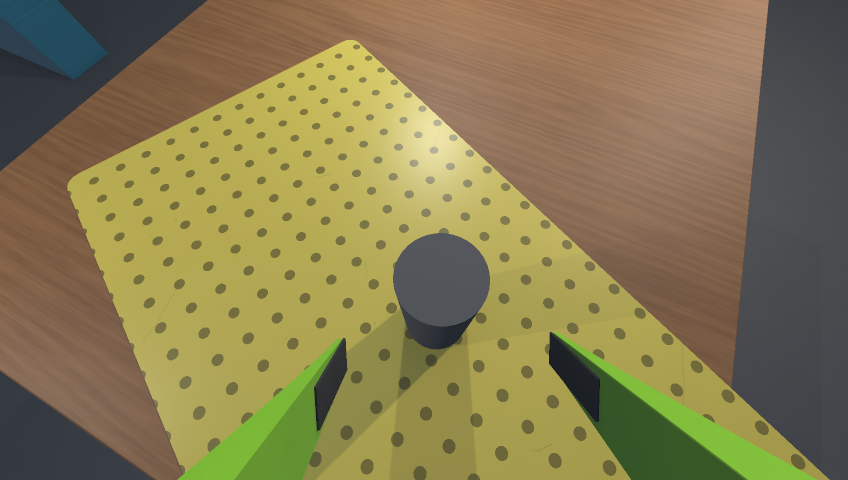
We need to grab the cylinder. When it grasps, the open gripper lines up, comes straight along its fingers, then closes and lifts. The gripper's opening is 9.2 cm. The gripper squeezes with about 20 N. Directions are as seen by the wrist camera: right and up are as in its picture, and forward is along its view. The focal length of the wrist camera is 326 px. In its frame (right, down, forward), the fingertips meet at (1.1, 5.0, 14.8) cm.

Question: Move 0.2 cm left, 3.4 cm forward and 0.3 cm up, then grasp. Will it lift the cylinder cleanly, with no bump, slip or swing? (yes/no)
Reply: no

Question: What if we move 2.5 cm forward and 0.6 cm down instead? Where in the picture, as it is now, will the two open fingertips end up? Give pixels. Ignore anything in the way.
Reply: (357, 349) and (531, 344)

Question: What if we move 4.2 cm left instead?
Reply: (252, 353) and (455, 347)

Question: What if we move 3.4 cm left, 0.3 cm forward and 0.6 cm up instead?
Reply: (275, 339) and (474, 333)

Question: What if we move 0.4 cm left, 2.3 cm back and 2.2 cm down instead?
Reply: (322, 431) and (562, 424)

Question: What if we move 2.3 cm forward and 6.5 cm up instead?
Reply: (356, 214) and (531, 209)

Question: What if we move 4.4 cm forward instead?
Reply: (364, 327) and (520, 323)

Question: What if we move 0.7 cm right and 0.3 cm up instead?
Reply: (362, 346) and (564, 340)

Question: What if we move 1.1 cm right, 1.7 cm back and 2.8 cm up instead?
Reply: (363, 299) and (592, 292)
